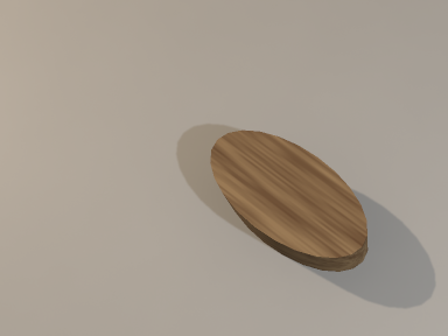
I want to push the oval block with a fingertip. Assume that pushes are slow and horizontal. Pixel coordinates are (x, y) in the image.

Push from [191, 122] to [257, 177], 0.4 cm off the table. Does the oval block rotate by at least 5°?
No
